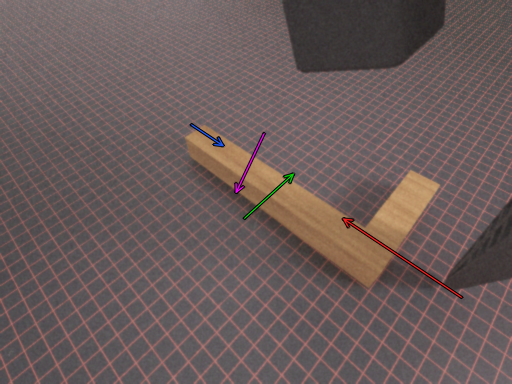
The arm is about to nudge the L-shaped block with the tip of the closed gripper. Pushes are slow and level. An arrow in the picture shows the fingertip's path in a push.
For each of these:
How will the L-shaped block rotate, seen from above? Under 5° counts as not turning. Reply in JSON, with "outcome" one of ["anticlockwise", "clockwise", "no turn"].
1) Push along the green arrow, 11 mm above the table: {"outcome": "clockwise"}
